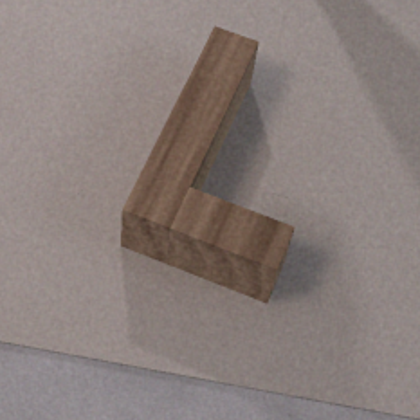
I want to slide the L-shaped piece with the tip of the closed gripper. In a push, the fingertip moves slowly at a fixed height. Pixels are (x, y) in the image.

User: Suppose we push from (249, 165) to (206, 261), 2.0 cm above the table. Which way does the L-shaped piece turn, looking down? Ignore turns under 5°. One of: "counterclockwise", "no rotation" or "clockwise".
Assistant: clockwise
